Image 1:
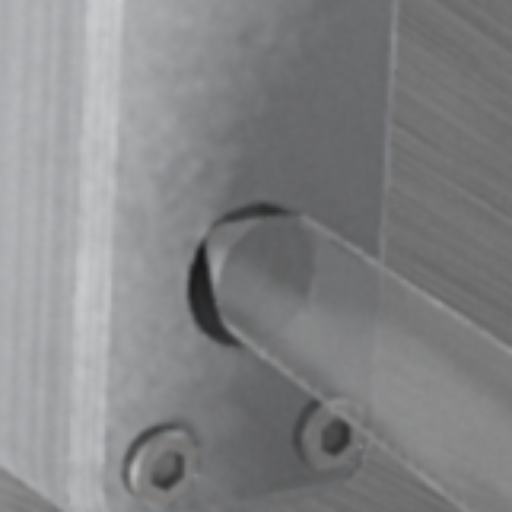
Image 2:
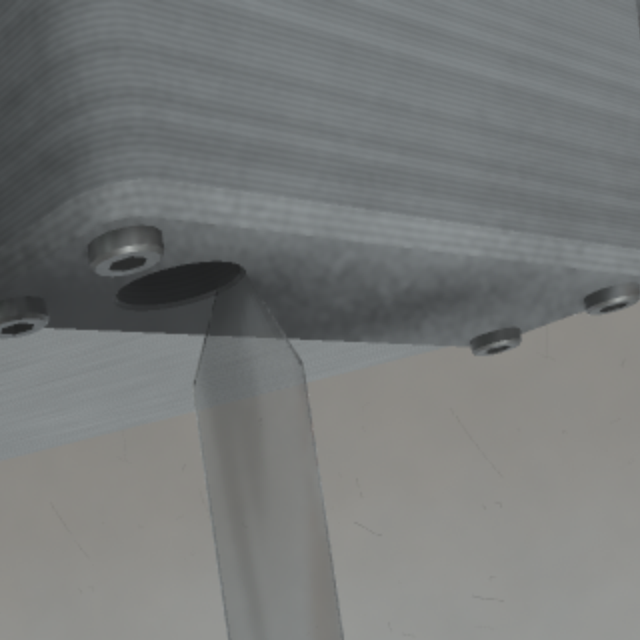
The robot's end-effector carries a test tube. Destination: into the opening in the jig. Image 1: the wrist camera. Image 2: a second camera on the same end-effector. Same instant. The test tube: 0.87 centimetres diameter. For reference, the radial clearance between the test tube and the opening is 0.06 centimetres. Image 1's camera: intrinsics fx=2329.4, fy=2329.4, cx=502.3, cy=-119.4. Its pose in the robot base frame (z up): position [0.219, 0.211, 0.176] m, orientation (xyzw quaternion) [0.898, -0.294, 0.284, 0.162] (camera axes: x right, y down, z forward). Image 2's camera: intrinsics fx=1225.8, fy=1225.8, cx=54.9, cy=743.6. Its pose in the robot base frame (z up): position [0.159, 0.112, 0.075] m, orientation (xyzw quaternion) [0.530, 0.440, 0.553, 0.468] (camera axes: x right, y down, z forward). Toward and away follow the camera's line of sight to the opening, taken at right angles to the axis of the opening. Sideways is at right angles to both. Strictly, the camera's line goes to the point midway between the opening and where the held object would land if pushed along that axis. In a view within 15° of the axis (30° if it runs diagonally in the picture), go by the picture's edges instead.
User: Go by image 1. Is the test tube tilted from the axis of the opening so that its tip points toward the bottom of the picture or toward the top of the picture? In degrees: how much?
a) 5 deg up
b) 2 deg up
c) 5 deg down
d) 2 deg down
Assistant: a
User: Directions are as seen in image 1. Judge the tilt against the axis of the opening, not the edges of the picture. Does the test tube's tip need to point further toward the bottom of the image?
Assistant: Yes
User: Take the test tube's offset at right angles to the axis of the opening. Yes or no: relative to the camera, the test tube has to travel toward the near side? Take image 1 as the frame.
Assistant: No
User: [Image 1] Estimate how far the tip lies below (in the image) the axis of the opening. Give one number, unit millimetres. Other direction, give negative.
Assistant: -1.2
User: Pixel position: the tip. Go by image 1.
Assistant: (219, 239)
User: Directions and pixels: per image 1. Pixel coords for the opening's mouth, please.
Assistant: (254, 277)
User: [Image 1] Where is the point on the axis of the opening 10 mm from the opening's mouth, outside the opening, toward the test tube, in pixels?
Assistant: (336, 318)
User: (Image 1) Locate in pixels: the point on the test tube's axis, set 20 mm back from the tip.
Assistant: (377, 350)
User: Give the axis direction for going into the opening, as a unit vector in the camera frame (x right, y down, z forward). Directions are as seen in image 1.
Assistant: [-0.61, -0.12, 0.79]
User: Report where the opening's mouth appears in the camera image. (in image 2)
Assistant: (178, 287)
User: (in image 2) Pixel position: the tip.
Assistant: (233, 278)
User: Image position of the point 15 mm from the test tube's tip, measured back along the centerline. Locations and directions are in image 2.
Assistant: (260, 468)
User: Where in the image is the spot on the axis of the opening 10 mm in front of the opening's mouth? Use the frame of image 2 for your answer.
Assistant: (200, 414)
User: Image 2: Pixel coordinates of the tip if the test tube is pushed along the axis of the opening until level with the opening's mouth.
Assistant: (232, 275)
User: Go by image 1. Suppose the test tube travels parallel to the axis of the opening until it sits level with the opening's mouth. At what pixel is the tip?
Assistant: (217, 238)
